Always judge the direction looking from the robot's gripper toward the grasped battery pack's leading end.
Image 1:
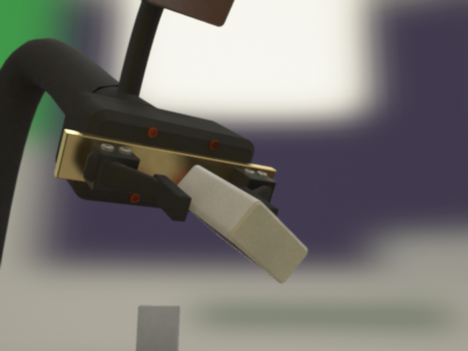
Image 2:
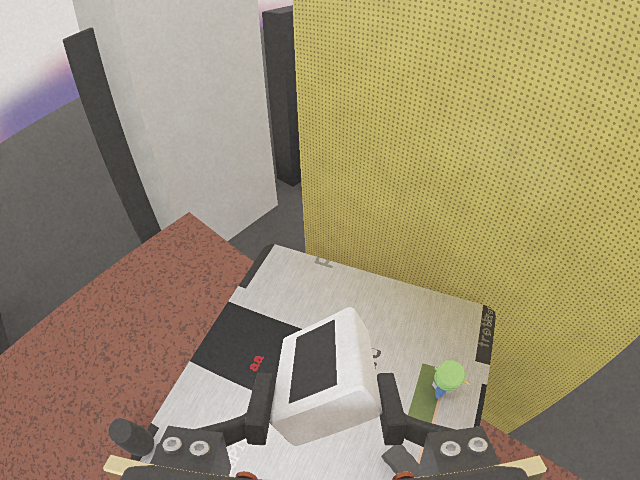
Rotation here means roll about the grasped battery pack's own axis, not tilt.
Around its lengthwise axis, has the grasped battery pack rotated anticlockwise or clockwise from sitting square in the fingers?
Anticlockwise

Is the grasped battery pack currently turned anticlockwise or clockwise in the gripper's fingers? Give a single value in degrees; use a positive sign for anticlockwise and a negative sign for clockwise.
30

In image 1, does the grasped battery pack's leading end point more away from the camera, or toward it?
Toward
